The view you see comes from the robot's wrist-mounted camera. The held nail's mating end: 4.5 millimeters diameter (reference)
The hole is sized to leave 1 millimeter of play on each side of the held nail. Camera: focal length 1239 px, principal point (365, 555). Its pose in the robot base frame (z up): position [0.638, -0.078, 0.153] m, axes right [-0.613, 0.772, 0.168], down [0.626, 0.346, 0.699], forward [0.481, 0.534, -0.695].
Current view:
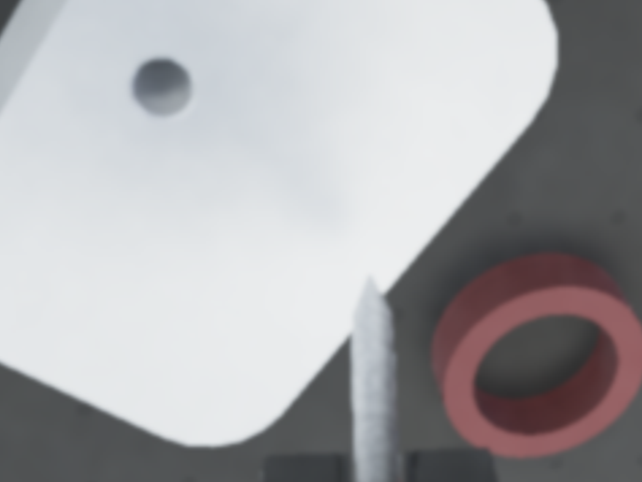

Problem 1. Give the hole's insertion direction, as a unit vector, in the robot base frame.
[0.00, 0.00, -1.00]
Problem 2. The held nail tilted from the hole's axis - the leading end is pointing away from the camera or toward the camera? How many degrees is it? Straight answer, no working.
Toward, 8.8°
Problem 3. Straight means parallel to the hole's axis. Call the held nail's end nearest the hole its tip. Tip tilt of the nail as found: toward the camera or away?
As found, the tip is tilted 8.8° toward the camera.
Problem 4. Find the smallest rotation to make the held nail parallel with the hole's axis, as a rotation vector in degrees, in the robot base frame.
[0, -13, 0]
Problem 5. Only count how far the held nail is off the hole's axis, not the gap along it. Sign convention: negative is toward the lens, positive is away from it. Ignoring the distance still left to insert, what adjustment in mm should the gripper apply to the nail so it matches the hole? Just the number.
-24.3
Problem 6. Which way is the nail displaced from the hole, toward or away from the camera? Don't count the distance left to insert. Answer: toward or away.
away
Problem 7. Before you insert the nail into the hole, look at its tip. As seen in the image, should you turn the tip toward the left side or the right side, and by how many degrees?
The left side, 9.5 degrees
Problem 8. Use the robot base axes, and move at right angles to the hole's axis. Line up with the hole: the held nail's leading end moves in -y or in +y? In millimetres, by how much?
-y, 29.9 mm
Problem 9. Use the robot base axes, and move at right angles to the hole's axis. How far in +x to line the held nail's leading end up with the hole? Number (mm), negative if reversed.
-3.4
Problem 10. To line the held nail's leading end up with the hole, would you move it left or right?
Left
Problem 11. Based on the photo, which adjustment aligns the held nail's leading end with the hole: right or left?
Left
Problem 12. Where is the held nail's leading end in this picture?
(369, 275)
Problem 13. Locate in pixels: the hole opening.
(163, 89)
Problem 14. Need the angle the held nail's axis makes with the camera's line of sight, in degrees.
42.5°
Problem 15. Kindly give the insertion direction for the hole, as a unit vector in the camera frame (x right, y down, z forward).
[-0.17, -0.70, 0.70]
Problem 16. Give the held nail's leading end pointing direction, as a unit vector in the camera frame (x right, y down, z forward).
[-0.03, -0.82, 0.57]
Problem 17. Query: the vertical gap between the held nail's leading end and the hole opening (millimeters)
6.2 mm
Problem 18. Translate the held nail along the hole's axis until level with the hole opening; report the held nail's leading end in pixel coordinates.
(361, 248)
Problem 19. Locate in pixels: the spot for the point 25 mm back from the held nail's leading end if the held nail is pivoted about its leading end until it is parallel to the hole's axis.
(411, 407)
